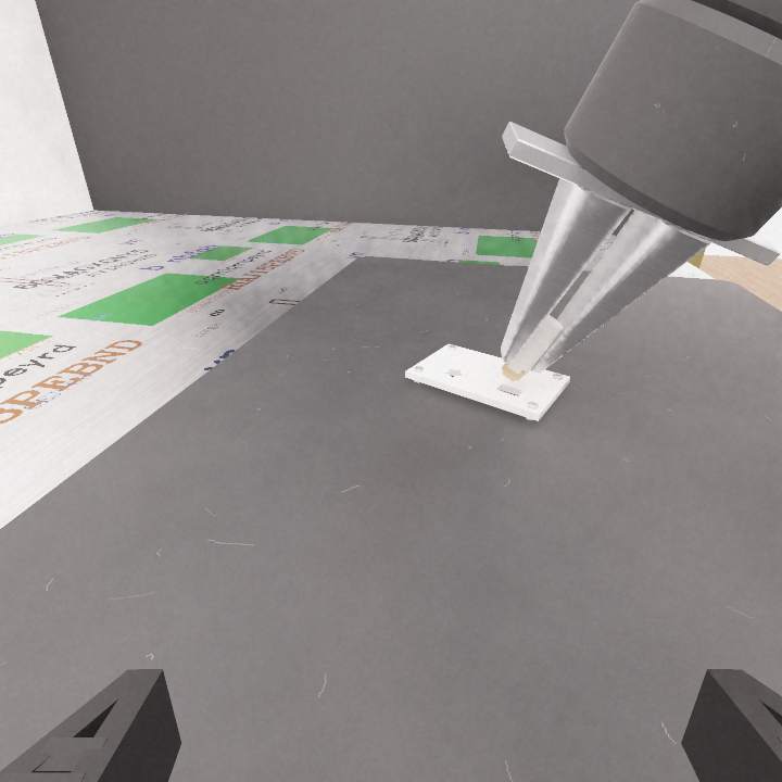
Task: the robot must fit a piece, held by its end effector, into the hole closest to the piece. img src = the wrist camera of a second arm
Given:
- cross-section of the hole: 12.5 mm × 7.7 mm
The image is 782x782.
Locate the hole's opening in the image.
(509, 390)
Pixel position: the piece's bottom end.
(508, 376)
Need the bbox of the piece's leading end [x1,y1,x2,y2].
[502, 371, 514, 381]
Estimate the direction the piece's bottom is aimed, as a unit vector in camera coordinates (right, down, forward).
[-0.33, 0.66, 0.67]
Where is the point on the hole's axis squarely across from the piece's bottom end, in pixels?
(511, 376)
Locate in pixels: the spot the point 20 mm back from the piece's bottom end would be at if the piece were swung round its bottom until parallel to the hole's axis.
(514, 340)
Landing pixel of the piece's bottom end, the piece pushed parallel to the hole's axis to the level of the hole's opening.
(506, 390)
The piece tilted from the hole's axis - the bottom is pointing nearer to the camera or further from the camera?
Further
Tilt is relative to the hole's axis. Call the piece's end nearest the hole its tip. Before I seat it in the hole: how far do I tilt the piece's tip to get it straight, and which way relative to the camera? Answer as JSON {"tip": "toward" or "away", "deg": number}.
{"tip": "toward", "deg": 11}
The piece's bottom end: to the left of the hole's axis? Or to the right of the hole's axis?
Left
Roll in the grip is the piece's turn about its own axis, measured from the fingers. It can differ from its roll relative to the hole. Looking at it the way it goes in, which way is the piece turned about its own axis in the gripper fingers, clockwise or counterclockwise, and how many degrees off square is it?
32° clockwise
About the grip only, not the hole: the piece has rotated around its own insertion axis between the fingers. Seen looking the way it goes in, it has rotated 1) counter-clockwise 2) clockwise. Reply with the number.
2
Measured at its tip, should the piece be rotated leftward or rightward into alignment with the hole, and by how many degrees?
Rightward, 23°
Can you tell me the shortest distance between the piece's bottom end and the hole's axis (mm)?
2
